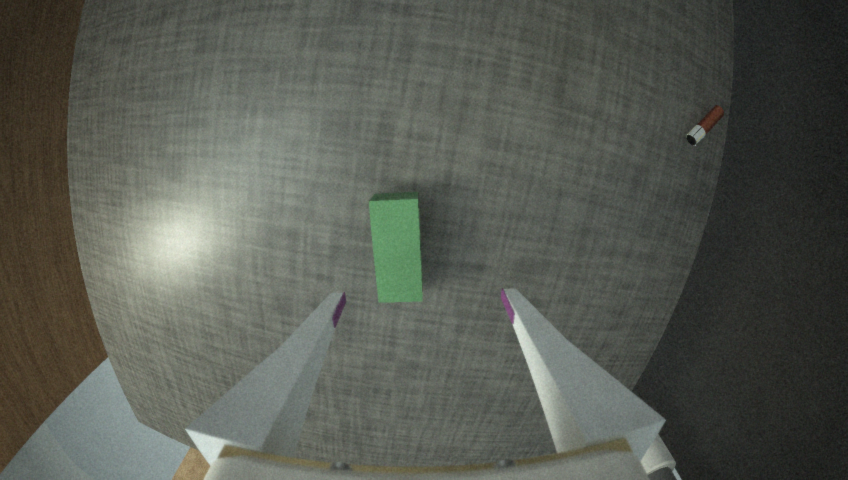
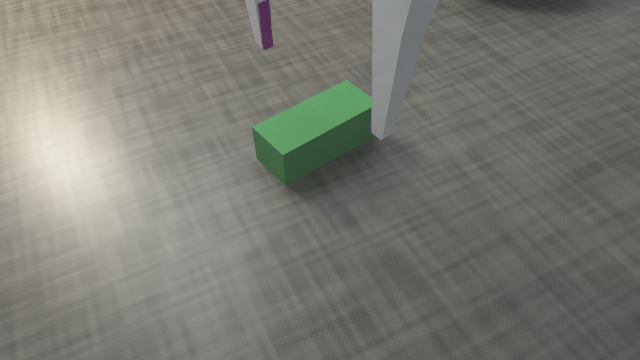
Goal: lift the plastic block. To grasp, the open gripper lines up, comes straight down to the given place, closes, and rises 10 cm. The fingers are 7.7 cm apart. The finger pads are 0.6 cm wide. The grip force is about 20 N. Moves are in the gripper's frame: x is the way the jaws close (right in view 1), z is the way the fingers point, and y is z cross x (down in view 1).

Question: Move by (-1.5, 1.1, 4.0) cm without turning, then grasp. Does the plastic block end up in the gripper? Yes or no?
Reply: Yes

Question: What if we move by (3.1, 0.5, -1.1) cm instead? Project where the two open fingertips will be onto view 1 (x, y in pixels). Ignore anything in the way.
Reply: (407, 316) and (565, 308)

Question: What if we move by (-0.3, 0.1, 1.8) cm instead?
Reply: (346, 283) and (487, 280)

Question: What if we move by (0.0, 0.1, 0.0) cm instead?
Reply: (345, 298) and (501, 294)

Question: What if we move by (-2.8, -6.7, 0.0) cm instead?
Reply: (275, 164) and (444, 154)

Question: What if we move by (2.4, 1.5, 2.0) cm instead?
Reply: (398, 303) and (532, 297)

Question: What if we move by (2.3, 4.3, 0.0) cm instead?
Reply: (398, 363) and (534, 356)

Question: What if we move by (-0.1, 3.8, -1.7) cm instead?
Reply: (348, 376) and (500, 373)
